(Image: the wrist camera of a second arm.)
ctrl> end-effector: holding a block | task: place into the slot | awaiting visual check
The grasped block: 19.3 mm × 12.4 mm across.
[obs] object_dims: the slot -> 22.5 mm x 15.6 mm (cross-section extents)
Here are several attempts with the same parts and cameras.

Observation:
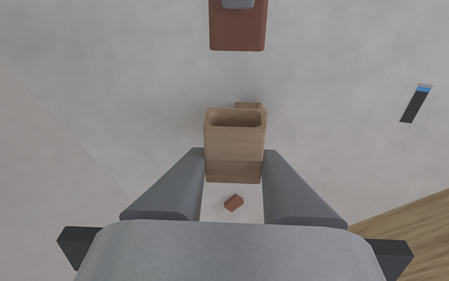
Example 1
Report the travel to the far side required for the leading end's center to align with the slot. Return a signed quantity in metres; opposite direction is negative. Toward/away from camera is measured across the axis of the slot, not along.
0.0000

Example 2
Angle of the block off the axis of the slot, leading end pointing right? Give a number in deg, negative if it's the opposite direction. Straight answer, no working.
0

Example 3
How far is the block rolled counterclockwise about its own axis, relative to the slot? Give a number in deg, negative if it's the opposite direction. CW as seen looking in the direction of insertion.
0

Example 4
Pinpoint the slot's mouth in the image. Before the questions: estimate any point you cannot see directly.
(234, 117)

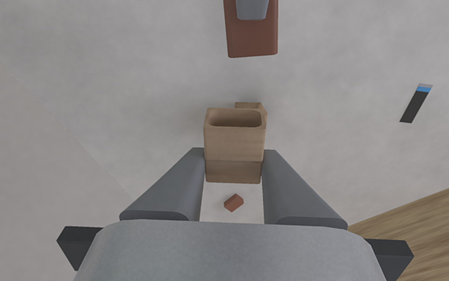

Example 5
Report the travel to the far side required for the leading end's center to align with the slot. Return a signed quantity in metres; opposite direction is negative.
-0.0092

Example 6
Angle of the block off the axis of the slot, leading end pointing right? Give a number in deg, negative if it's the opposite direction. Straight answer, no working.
+6

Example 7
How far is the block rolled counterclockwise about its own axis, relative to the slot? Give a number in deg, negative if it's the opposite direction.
-2

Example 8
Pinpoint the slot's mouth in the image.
(234, 117)

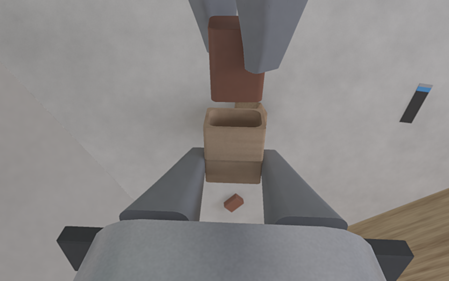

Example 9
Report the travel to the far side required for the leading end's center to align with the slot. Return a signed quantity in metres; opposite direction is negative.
+0.0033

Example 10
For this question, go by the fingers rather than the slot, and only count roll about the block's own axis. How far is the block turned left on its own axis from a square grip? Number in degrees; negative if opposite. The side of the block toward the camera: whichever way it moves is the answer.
+32

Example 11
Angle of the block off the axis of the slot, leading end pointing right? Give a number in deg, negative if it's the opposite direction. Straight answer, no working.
0

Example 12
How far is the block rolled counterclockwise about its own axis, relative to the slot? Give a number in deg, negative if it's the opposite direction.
+2

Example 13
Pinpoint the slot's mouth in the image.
(234, 117)

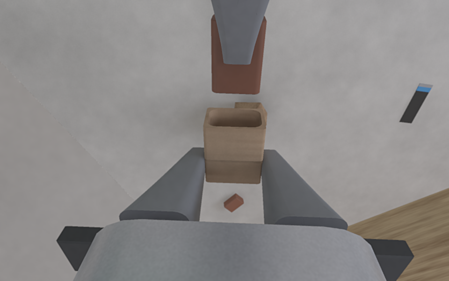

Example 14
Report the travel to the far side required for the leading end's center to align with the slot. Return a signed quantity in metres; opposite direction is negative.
-0.0043

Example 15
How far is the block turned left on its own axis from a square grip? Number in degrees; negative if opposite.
0

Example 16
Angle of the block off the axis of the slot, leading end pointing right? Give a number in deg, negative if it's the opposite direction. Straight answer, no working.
-1

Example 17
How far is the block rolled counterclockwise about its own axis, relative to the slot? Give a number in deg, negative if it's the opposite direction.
0

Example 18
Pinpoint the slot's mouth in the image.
(234, 117)
